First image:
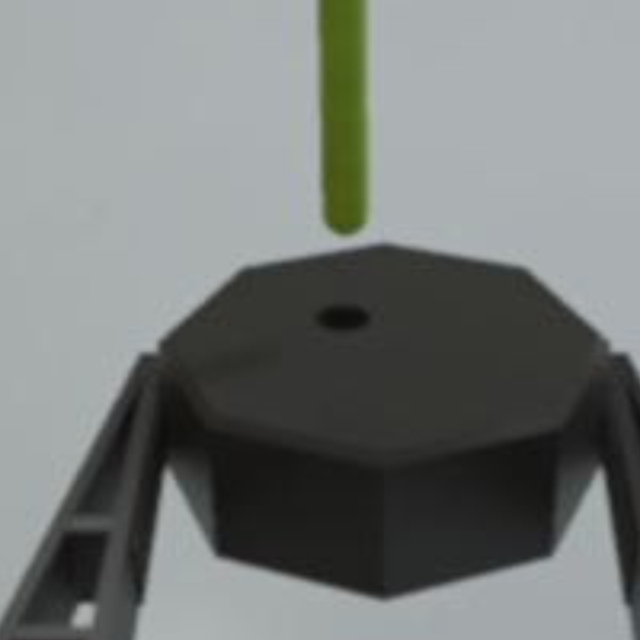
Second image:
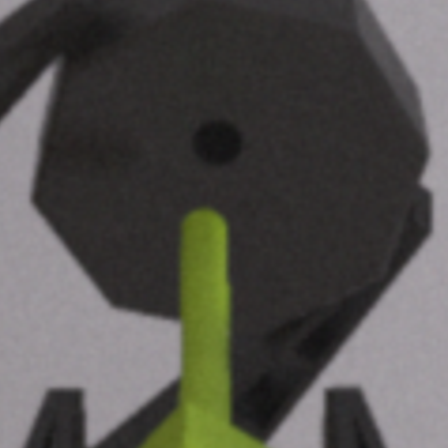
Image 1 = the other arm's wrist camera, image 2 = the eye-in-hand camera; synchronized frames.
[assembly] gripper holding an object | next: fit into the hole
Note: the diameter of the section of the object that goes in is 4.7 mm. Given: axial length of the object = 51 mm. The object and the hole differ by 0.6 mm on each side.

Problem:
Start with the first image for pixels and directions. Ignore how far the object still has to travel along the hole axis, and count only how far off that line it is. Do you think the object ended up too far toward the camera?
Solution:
Yes
